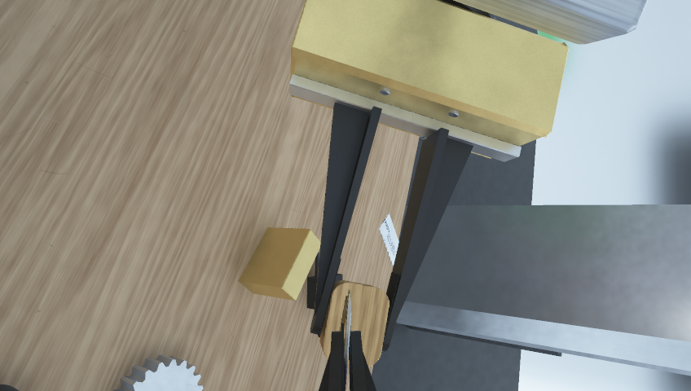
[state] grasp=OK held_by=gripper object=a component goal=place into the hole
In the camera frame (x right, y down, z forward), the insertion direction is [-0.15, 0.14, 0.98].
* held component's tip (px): (346, 317)
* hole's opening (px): (342, 323)
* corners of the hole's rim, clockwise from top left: (345, 295), (349, 296), (339, 352), (335, 351)
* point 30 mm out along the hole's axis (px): (353, 337)
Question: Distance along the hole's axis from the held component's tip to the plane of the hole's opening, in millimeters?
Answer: Hard to tell from nearly end-on: about 8 to 28 mm. A look from the side would help.
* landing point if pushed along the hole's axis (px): (341, 312)
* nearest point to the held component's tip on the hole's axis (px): (348, 330)
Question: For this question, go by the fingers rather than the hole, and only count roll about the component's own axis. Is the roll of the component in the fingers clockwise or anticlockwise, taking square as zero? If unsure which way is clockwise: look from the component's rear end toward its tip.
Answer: clockwise
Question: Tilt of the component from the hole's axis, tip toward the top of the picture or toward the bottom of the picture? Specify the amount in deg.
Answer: 4.1° up
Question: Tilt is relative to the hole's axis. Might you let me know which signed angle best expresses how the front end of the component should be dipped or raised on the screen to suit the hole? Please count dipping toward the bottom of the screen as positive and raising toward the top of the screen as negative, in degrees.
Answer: +4.1°
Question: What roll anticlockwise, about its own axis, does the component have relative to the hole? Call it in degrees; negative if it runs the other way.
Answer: 6.7
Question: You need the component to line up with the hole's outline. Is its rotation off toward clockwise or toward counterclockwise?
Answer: It's off toward counterclockwise.
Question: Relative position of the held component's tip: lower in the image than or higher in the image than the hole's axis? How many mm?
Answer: 5 mm higher
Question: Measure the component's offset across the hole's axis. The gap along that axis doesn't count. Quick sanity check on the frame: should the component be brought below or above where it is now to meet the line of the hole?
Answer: Below
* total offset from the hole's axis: 5 mm
